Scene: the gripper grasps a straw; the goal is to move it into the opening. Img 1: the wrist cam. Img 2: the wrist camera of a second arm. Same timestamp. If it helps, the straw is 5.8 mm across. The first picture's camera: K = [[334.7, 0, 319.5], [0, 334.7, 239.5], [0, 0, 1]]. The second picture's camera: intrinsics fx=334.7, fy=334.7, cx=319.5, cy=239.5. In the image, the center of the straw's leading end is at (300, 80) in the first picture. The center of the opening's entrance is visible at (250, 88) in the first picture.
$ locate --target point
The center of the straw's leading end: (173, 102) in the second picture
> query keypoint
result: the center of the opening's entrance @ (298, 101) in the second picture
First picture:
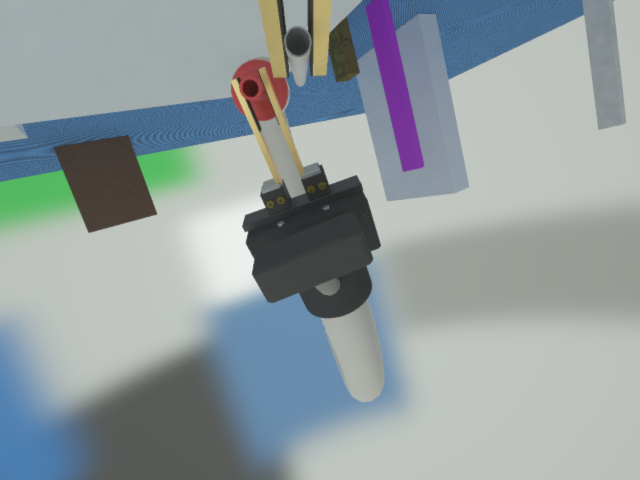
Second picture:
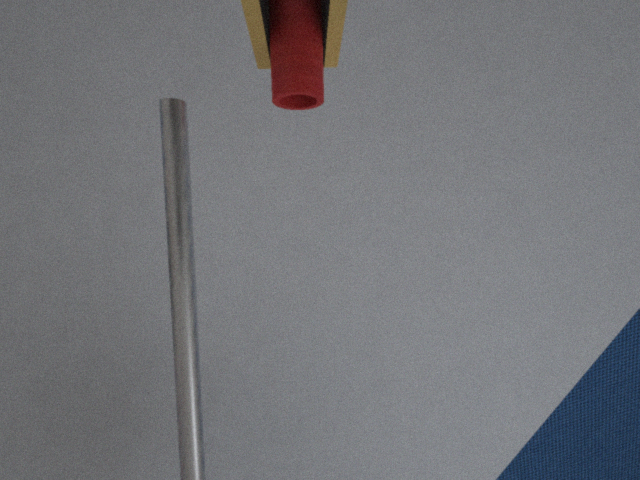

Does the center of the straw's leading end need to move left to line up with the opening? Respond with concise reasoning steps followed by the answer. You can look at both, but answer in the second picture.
Tip at (173, 102), opening at (298, 101)
Gap along the axis ≈ 1.9 mm
Pushed straight in, it lands at (172, 94)
Its miss has a component of 125.4 px left
Scale that way ≈ 4.35 px/mm
Offset = 125.4 / 4.35 = 28.8 mm
Answer: No

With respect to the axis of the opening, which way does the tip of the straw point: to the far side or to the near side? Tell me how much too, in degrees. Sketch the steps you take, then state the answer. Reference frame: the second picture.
Tip at (173, 102)
50 mm back along its center line: (184, 319)
If it were straight, that would be at (184, 319)
The difference has a component of 0.0 px to the near side
At about 1.41 px/mm, that's 0.0 / 1.41 = 0.0 mm
Its rear end leans asin(0.0 / 50) = 0° that way
Answer: 0°

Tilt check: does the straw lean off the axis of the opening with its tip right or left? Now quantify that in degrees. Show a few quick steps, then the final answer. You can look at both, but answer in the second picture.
Tip at (173, 102)
50 mm back along its center line: (184, 319)
If it were straight, that would be at (184, 319)
The difference has a component of 0.0 px left
At about 4.53 px/mm, that's 0.0 / 4.53 = 0.0 mm
Its rear end leans asin(0.0 / 50) = 0° that way
Answer: 0°

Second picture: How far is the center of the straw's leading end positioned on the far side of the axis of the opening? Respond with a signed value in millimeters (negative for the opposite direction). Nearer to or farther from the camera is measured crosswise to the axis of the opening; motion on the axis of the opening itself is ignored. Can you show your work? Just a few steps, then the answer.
Tip at (173, 102), opening at (298, 101)
Gap along the axis ≈ 1.9 mm
Pushed straight in, it lands at (172, 94)
Its miss has a component of 1.2 px to the near side
Scale that way ≈ 1.52 px/mm
Offset = 1.2 / 1.52 = 0.8 mm
Answer: -0.8
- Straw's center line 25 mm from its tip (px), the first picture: (300, 77)
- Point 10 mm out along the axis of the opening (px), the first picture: (247, 87)
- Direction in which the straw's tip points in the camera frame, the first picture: [-0.05, -0.38, 0.93]
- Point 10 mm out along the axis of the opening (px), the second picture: (299, 142)
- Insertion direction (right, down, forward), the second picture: [-0.03, -1.00, -0.06]
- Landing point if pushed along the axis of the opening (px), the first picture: (300, 81)

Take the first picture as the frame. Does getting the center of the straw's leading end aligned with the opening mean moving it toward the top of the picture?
No

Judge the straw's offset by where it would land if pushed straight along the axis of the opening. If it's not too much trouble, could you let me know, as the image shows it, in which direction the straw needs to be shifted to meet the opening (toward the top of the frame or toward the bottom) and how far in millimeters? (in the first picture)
Toward the bottom of the frame, 3.9 mm
